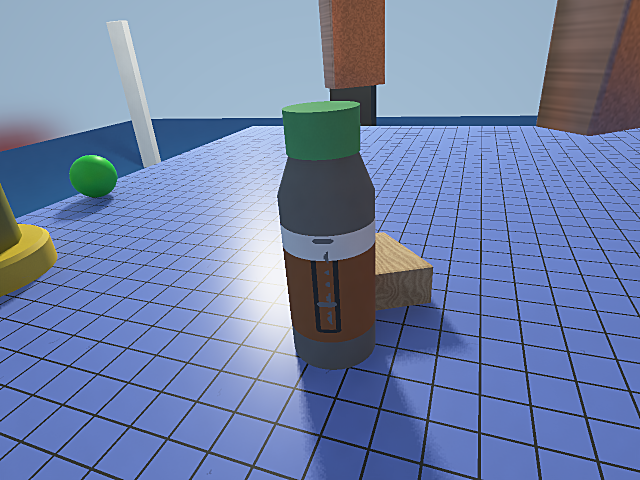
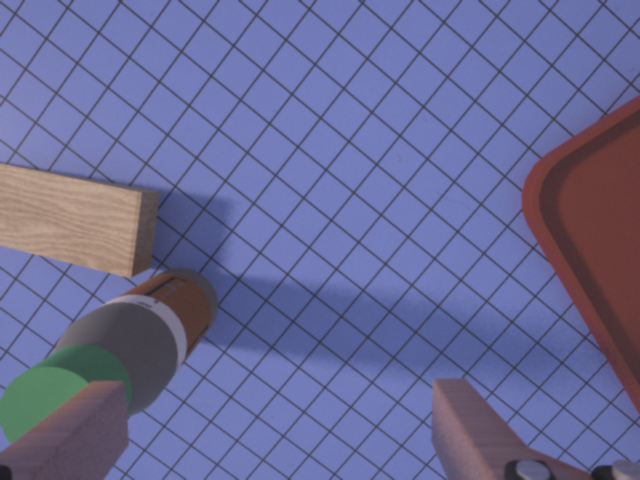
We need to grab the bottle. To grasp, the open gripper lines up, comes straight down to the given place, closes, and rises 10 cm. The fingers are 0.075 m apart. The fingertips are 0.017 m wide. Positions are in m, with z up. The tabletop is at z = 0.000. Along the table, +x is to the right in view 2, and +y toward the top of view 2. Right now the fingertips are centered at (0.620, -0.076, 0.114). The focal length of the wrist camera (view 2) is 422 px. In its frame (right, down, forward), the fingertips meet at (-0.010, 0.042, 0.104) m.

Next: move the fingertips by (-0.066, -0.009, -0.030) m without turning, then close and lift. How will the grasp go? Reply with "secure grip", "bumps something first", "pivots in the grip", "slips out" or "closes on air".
secure grip
